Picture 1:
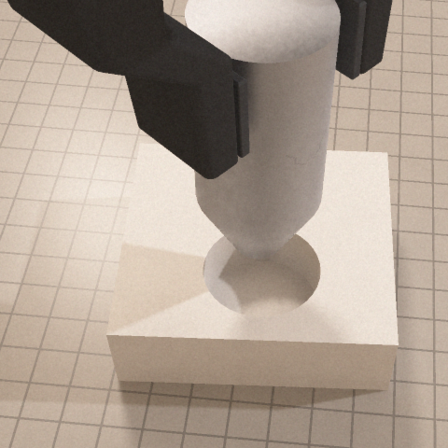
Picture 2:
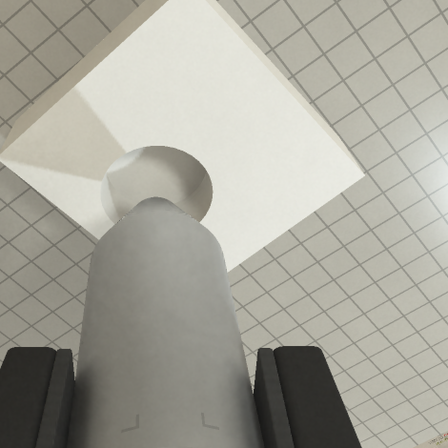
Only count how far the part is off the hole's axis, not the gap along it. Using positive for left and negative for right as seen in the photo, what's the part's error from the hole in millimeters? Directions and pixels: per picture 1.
+1 mm
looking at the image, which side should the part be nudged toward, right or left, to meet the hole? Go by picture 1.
right
